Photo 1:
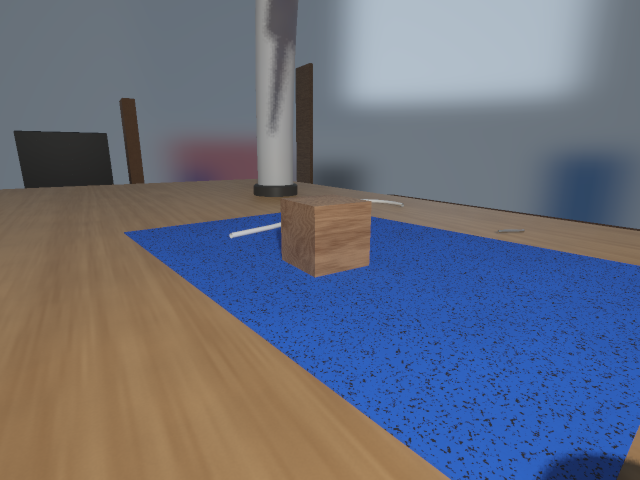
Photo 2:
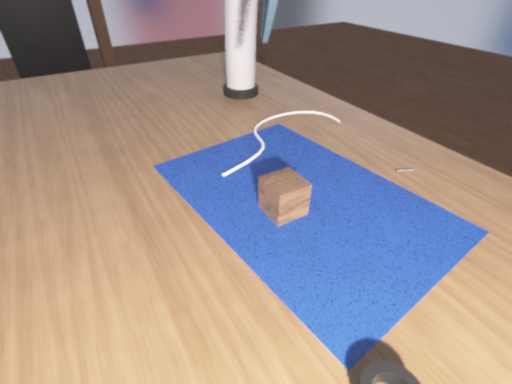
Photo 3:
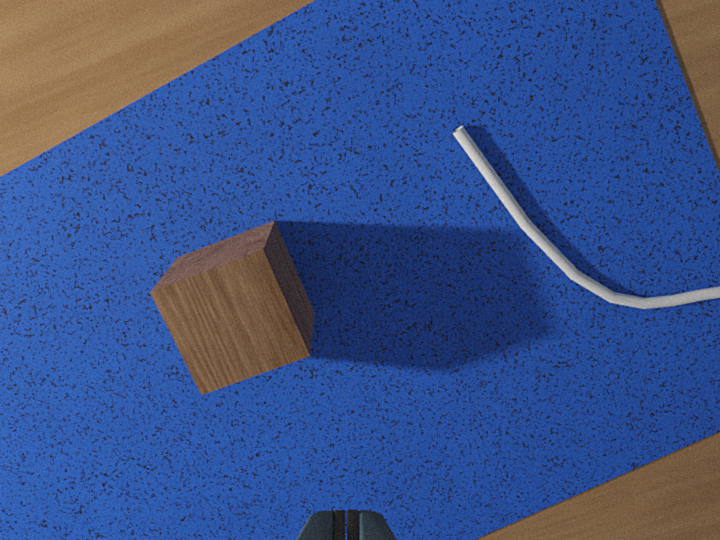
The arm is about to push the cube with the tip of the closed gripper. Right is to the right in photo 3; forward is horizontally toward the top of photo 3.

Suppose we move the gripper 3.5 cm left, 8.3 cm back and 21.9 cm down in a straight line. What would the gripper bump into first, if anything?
The table
